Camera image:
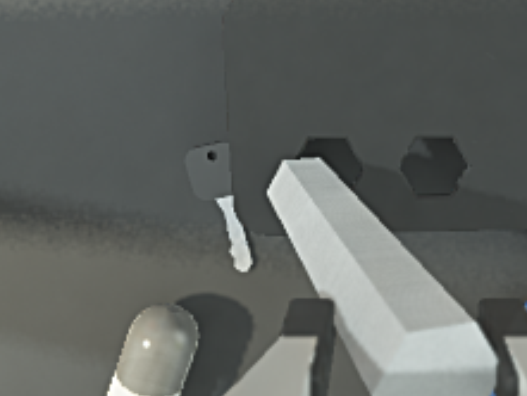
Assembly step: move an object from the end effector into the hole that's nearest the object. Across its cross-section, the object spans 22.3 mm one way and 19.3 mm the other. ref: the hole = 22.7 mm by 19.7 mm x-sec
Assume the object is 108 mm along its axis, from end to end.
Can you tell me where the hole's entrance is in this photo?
[327, 169]

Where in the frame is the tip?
[302, 189]

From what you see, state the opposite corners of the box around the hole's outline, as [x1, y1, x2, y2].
[294, 139, 360, 198]

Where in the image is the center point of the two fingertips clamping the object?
[406, 319]

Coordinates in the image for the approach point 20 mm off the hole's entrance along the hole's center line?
[327, 185]

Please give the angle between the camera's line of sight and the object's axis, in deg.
20 degrees

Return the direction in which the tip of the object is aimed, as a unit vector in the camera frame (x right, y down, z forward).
[-0.31, -0.26, 0.92]

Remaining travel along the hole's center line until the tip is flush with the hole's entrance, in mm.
Can't tell exactly from nearly end-on: probably 0 to 18 mm. A side view would settle it.

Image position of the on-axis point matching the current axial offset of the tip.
[327, 176]

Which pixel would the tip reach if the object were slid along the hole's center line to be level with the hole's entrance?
[303, 181]

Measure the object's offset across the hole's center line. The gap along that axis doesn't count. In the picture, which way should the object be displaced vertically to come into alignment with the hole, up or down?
Up

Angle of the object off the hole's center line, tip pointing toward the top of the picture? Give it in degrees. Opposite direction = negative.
+1

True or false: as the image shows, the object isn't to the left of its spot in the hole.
False

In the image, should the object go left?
No
